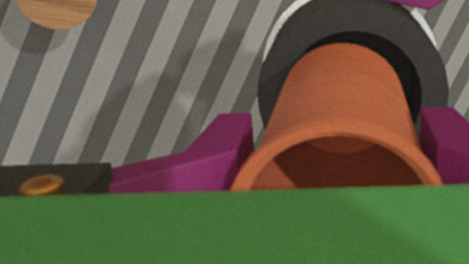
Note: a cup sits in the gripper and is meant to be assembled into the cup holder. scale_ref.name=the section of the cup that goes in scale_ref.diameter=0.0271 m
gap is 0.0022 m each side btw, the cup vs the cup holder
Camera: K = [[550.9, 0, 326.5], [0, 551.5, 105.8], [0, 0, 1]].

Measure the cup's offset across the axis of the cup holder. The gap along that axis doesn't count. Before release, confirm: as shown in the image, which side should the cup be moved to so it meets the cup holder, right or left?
Right
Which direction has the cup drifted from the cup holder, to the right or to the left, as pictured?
It has drifted to the left.
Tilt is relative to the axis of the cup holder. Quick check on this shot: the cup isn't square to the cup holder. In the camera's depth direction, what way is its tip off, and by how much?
Toward the camera, 2.3°
